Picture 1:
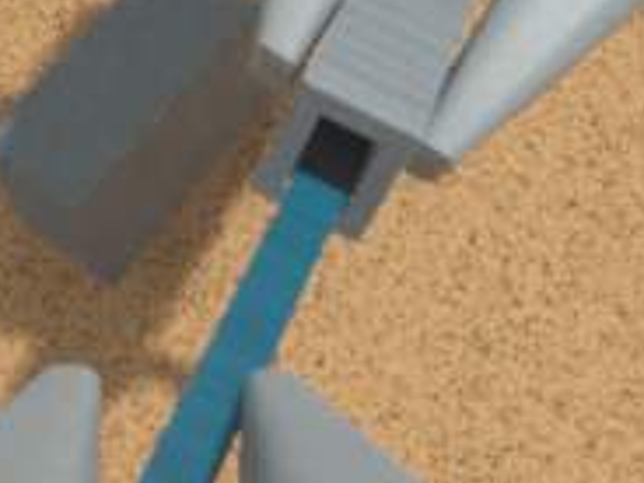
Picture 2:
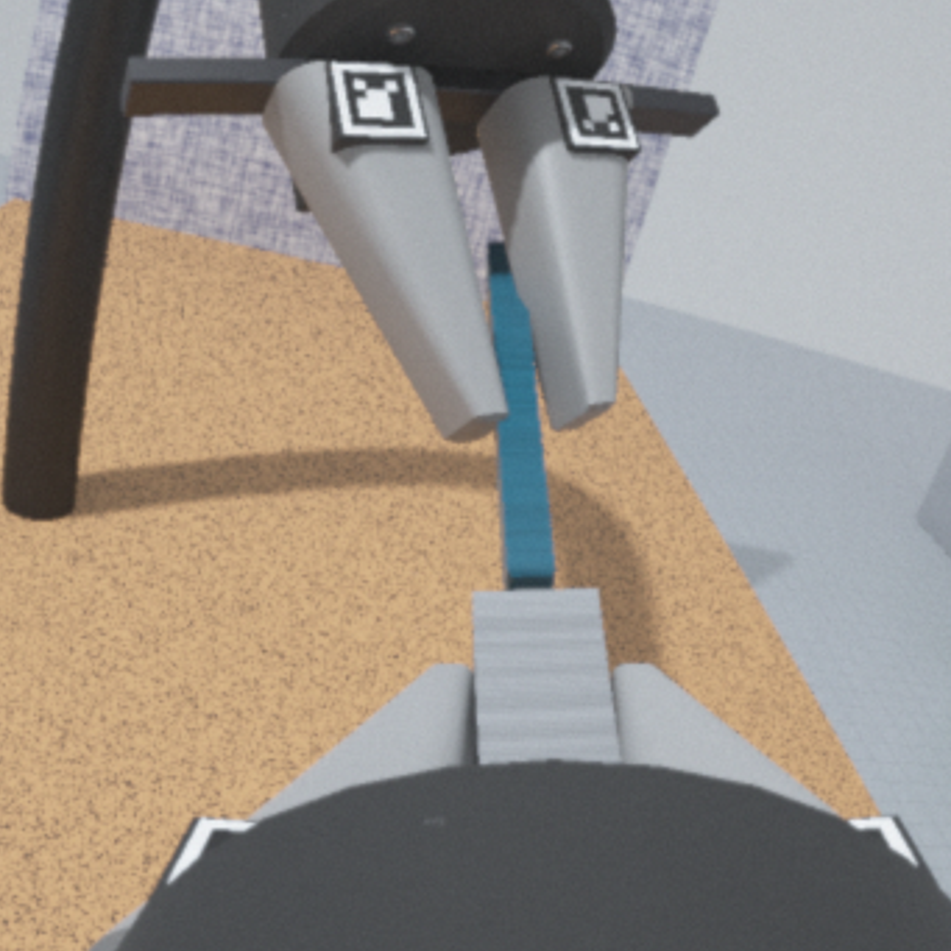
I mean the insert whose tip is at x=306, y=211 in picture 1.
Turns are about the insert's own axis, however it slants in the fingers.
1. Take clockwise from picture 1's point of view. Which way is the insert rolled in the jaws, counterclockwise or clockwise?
clockwise
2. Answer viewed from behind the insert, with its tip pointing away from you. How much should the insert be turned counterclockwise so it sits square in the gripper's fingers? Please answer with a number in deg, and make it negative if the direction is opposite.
+15
